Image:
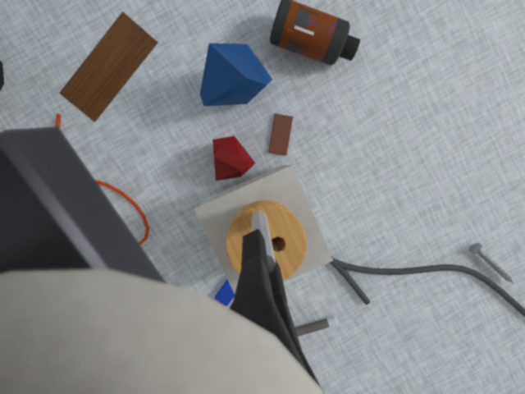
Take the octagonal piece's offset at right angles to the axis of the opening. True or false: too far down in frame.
False

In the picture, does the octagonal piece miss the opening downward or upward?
It misses upward in the picture.

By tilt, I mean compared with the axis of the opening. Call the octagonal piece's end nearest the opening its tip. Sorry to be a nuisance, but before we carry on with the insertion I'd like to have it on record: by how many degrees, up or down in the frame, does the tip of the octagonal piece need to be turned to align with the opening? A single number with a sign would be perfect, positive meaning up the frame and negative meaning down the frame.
-9°

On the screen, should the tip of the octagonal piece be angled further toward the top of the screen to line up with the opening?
No

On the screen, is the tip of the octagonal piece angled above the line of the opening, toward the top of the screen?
Yes

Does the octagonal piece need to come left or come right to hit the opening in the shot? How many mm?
Right, 11 mm
